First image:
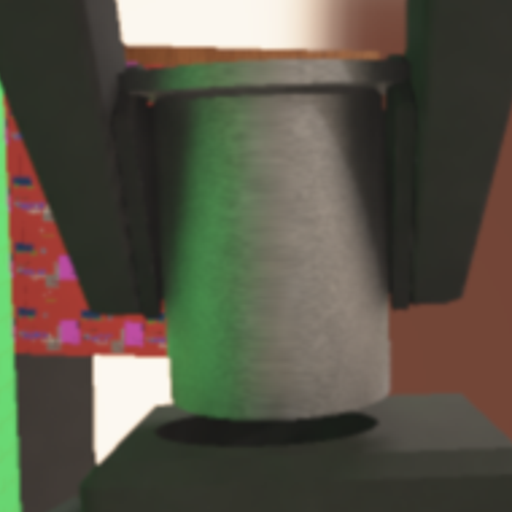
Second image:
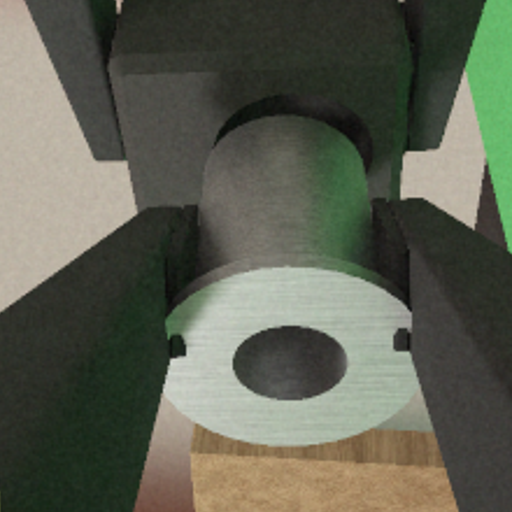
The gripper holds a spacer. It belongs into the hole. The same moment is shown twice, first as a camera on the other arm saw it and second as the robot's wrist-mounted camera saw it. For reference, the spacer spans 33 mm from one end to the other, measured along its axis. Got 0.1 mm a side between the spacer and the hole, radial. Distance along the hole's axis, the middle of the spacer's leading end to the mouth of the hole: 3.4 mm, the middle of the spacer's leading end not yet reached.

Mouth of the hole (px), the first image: [266, 425]
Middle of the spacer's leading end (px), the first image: [280, 390]
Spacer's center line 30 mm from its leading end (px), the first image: [268, 105]
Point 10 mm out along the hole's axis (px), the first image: [263, 332]
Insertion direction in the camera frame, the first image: [0.04, 0.99, 0.13]
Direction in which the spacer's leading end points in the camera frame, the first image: [0.04, 0.97, 0.22]
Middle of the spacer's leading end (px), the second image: [284, 180]
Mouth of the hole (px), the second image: [293, 154]
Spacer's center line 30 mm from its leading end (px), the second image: [289, 343]
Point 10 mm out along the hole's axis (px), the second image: [295, 204]
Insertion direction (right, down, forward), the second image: [0.00, -0.64, 0.77]
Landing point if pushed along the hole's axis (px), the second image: [283, 163]
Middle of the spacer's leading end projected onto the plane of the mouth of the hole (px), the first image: [281, 421]
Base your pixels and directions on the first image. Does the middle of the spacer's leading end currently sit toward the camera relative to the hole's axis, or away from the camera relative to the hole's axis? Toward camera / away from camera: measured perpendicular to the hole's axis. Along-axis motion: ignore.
Away
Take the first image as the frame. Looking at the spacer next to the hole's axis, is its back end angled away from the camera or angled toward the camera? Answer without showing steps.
Toward
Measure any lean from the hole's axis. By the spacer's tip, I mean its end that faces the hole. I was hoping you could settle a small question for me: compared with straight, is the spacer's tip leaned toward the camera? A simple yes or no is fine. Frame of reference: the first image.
No
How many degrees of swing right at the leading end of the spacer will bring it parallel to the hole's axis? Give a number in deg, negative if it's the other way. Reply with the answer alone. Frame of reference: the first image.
0
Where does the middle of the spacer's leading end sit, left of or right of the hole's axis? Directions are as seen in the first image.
Right
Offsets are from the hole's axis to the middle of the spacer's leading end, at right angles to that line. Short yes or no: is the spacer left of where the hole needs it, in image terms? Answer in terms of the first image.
No
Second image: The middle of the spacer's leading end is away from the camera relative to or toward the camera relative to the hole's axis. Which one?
Away
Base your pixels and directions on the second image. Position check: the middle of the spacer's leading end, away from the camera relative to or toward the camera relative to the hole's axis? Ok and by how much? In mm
Away, 2 mm
